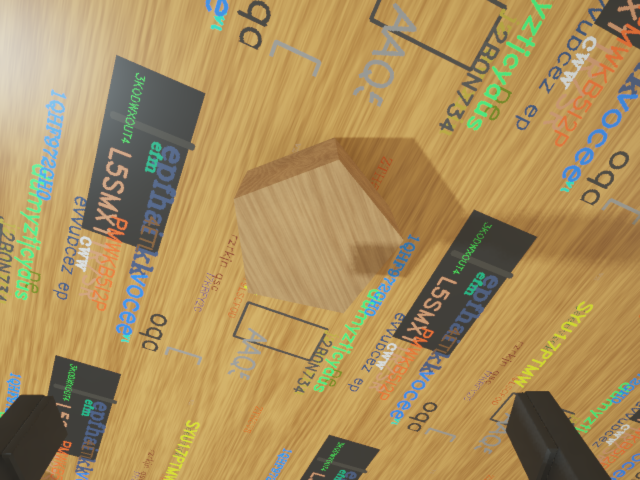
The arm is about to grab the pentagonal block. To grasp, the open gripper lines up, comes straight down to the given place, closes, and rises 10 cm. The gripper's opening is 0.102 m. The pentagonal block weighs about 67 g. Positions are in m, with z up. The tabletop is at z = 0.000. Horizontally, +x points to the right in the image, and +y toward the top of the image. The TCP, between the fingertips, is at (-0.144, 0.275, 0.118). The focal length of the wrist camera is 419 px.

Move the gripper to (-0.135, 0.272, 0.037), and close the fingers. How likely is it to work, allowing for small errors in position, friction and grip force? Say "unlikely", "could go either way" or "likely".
could go either way
